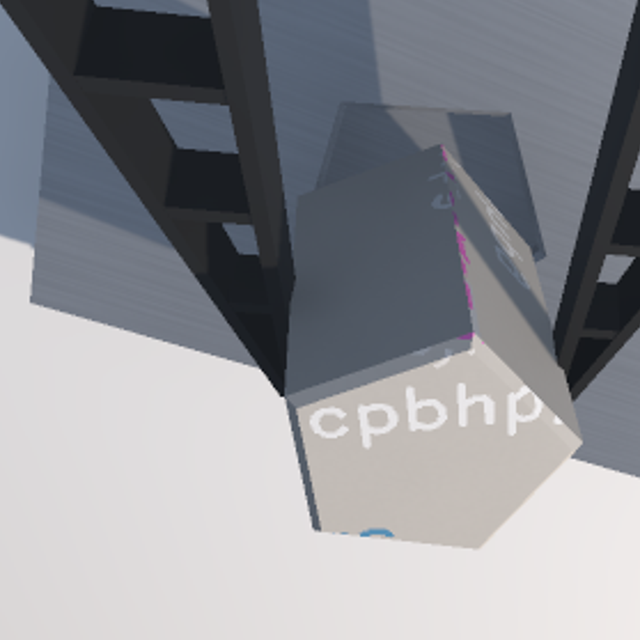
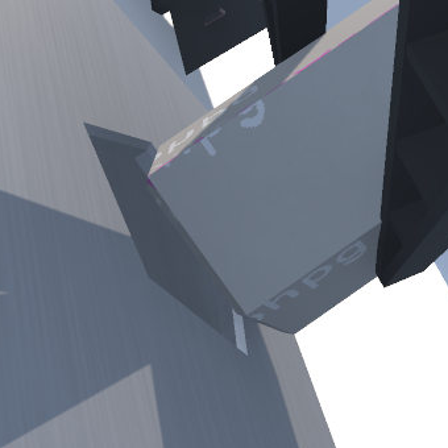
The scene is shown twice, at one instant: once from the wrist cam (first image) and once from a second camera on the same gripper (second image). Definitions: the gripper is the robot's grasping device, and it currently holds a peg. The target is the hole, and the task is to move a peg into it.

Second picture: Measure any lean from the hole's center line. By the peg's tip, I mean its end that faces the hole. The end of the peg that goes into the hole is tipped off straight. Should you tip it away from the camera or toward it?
away
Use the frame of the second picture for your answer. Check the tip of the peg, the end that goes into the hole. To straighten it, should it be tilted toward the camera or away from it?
Away from it
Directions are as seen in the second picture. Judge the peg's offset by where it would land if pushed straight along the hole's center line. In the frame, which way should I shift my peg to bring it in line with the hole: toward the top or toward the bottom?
top
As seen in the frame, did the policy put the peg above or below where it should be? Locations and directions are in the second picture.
Below
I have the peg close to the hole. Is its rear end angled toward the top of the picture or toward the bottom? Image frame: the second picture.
Top
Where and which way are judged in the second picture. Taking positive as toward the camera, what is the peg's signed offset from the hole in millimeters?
-3.7 mm
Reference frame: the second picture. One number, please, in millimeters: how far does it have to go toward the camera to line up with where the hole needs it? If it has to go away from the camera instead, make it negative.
+3.7 mm
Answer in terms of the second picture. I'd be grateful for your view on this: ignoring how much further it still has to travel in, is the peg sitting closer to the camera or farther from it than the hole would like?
farther
